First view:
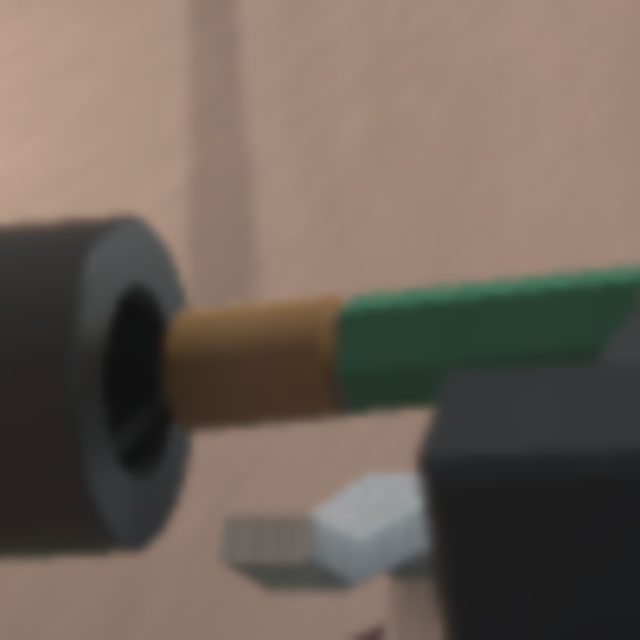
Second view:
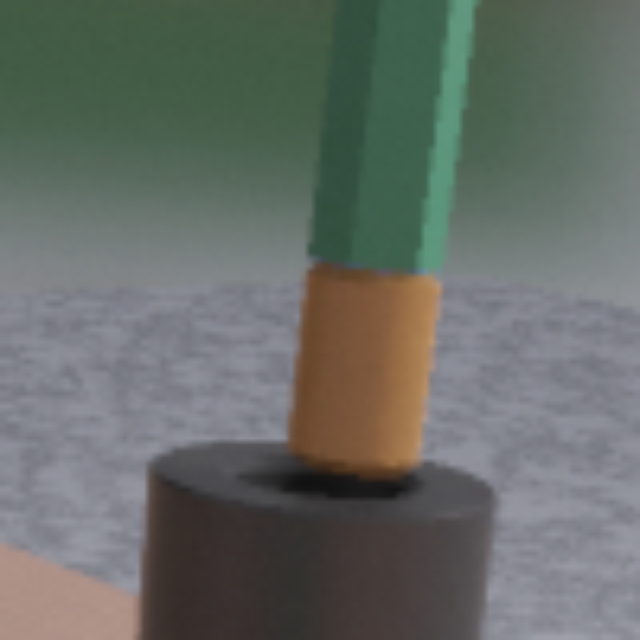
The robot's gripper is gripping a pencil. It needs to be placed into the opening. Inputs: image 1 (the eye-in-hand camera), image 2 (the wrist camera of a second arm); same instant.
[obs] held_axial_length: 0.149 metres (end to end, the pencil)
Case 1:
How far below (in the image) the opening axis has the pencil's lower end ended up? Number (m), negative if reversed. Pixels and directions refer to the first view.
-0.0005
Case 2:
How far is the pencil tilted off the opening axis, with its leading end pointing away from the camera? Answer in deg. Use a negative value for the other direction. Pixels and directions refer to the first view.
2
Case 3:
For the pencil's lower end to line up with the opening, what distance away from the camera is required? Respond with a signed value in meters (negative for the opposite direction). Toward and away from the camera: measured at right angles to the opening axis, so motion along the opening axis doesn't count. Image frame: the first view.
-0.0040
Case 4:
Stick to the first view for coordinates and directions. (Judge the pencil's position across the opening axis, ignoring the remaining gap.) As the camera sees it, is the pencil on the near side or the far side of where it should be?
the far side
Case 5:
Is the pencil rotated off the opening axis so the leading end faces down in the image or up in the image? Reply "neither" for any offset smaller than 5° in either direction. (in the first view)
neither
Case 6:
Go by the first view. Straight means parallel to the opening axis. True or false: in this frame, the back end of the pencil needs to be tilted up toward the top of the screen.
False
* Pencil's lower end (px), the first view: [177, 373]
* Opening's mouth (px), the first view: [140, 381]
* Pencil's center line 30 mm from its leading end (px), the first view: [533, 335]
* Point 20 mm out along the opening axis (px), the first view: [382, 365]
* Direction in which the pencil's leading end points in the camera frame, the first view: [-0.99, 0.12, 0.10]
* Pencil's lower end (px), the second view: [350, 466]
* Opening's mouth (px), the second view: [323, 476]
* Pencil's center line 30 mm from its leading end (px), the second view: [400, 52]
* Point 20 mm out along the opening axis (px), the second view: [347, 209]
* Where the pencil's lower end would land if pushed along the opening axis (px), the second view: [348, 487]
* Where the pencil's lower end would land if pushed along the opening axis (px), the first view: [157, 374]
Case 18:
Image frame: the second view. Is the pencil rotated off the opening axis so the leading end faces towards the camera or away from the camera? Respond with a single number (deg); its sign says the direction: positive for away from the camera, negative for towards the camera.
-2
